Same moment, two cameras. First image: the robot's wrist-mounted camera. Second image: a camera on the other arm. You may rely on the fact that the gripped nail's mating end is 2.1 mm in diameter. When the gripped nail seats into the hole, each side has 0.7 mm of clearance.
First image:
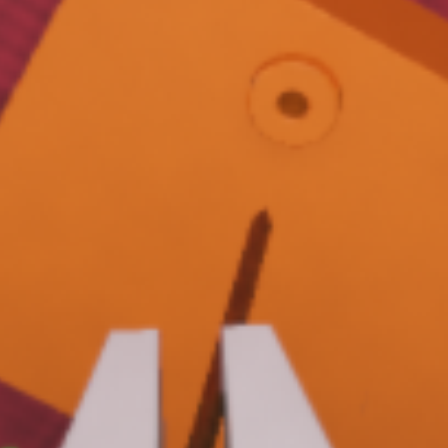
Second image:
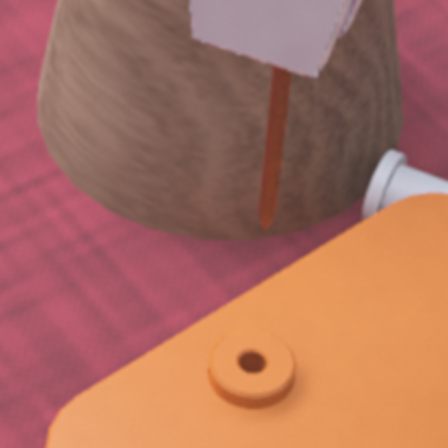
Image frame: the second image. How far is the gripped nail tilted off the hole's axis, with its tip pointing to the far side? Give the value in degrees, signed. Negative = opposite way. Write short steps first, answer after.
Tip at [265, 230]
20 mm back along its center line: [278, 101]
If it were straight, that would be at [278, 101]
The difference has a component of 0.0 px to the near side
At about 6.61 px/mm, that's 0.0 / 6.61 = 0.0 mm
Its rear end leans asin(0.0 / 20) = 0° that way
Answer: 0
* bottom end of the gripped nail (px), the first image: [265, 208]
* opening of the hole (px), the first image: [292, 106]
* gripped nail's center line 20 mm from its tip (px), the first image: [233, 326]
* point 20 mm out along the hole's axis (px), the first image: [268, 194]
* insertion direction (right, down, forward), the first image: [0.12, -0.40, 0.91]
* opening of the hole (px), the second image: [252, 361]
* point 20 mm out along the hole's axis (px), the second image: [264, 251]
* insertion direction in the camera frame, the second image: [-0.03, 0.66, 0.75]
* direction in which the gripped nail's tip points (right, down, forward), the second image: [-0.03, 0.66, 0.75]
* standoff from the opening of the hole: 23.2 mm
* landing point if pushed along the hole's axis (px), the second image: [251, 359]
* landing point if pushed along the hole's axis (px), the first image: [294, 104]
